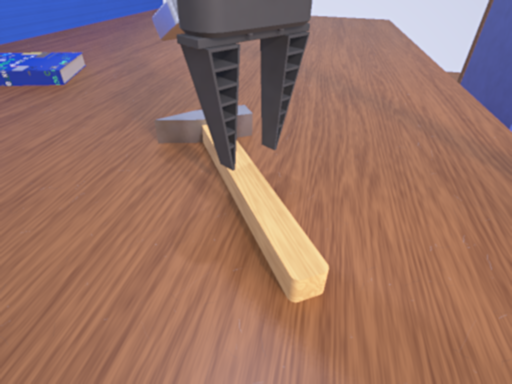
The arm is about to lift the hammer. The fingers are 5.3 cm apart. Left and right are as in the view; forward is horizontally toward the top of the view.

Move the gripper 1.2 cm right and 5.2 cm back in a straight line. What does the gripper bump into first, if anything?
Nothing
